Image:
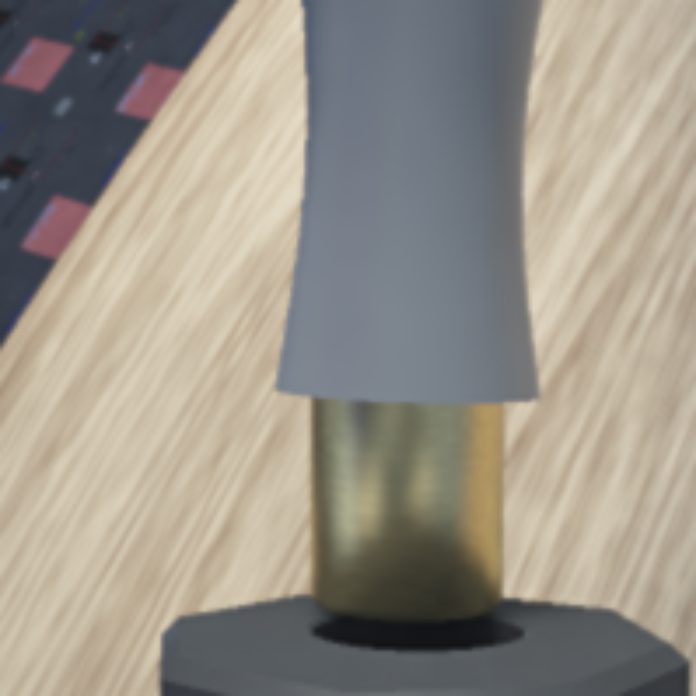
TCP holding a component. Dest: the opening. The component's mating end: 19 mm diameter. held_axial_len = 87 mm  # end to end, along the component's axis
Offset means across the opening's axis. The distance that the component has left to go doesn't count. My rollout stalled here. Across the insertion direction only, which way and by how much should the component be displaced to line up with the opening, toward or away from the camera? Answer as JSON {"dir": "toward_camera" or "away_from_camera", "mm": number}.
{"dir": "toward_camera", "mm": 10.4}
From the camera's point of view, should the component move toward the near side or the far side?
Toward the near side.
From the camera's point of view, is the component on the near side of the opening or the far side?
The far side.
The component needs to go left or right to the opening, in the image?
Right
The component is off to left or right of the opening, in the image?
Left
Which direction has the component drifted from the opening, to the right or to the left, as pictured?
It has drifted to the left.
